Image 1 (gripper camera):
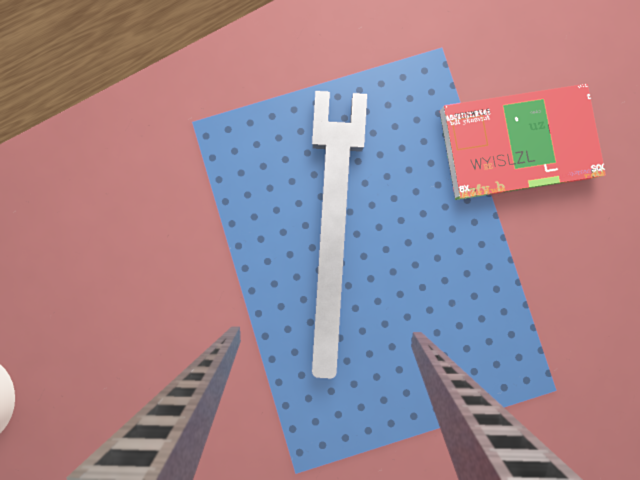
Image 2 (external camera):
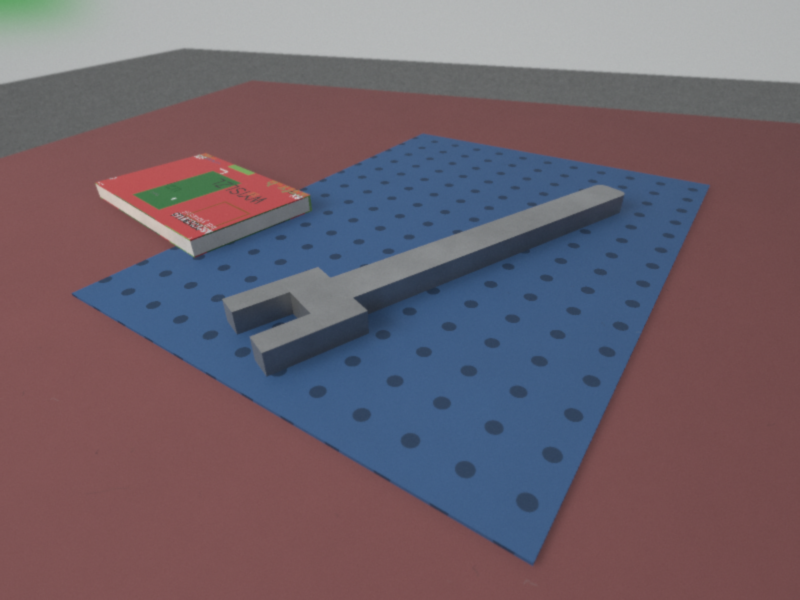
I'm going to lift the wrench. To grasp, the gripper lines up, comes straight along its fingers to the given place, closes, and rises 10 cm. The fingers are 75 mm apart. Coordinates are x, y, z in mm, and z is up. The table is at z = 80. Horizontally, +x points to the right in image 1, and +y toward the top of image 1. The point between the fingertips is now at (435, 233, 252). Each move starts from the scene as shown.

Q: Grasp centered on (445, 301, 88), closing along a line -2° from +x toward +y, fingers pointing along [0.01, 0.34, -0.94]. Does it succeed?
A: Yes.

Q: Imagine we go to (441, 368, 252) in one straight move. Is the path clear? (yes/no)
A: yes

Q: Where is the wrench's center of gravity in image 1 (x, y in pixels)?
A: (333, 219)

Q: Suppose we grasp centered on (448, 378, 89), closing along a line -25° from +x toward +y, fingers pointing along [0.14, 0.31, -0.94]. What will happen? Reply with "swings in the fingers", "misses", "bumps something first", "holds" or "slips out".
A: swings in the fingers

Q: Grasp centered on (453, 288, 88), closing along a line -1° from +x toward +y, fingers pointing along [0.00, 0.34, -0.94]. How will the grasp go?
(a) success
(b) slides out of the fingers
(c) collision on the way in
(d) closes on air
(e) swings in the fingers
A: a

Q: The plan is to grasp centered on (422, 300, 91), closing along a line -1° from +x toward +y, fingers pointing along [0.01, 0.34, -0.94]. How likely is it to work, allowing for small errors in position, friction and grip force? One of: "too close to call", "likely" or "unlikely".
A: too close to call

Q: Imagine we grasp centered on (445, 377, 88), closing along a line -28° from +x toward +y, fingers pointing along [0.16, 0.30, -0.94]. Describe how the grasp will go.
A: It swings in the fingers, since they grip too far from its center of mass.

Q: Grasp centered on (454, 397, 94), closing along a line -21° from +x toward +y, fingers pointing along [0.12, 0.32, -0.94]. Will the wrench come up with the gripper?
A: No.

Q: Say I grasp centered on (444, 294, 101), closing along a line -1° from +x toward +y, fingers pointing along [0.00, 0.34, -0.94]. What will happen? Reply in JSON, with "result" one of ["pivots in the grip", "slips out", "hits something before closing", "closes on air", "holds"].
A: {"result": "closes on air"}

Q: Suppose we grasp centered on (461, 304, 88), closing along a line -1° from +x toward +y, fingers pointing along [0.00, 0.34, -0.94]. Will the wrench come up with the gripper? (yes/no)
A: yes

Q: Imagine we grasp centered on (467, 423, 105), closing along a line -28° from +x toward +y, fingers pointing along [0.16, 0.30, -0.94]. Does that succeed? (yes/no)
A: no

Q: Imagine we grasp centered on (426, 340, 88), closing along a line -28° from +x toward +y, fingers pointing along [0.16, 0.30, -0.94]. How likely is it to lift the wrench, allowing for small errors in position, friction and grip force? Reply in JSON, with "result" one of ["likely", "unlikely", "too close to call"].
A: {"result": "unlikely"}

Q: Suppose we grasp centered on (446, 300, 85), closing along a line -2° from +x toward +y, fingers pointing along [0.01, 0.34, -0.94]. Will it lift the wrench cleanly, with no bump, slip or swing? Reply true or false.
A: true

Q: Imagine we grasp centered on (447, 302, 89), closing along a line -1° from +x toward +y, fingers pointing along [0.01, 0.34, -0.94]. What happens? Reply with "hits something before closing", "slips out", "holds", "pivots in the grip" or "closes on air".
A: holds
